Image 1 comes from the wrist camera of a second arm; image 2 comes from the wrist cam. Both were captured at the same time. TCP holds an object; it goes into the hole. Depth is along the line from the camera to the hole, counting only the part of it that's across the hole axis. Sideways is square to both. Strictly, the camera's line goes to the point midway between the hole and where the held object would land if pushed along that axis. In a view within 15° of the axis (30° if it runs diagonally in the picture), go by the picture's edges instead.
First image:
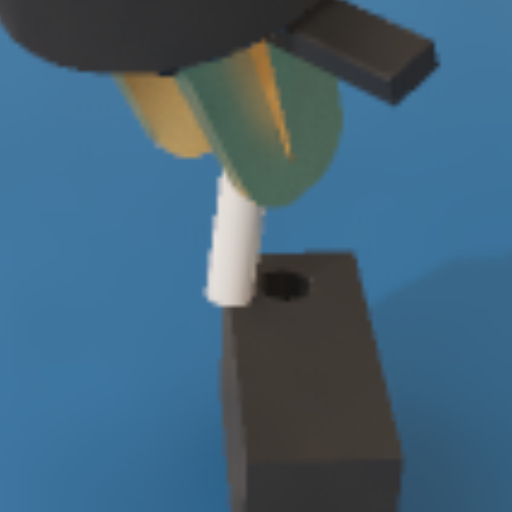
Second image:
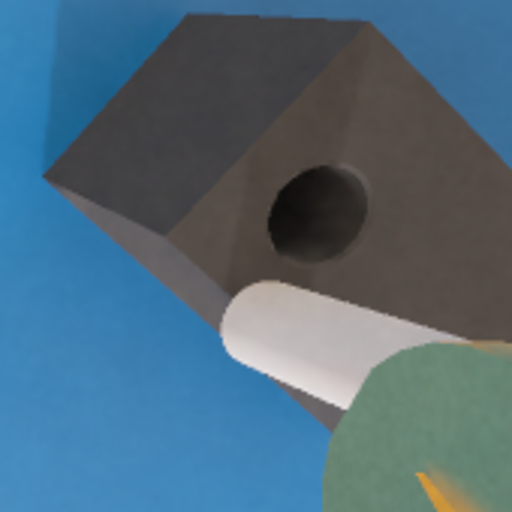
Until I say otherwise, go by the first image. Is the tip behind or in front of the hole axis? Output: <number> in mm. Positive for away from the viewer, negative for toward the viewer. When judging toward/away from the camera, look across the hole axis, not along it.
-4.7

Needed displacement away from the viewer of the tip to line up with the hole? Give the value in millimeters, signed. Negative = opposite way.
4.7

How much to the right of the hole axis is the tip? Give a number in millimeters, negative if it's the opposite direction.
-10.3

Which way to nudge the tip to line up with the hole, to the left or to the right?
right

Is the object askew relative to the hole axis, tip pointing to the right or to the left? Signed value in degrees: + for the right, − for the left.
-5

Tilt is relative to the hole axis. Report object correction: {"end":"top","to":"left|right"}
{"end":"top","to":"left"}

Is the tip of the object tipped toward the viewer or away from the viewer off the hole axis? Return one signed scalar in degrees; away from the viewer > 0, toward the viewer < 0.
-1

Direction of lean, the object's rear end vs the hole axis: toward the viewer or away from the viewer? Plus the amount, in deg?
away, 1 deg
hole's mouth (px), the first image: [285, 284]
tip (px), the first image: [229, 293]
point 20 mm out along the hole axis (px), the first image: [290, 194]
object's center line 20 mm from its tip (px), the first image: [241, 202]
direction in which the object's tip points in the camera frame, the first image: [-0.13, 0.87, 0.47]
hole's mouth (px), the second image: [320, 216]
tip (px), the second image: [263, 323]
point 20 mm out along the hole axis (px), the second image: [475, 269]
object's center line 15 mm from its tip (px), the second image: [370, 364]
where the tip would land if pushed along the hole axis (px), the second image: [260, 322]
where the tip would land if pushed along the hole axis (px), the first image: [229, 296]
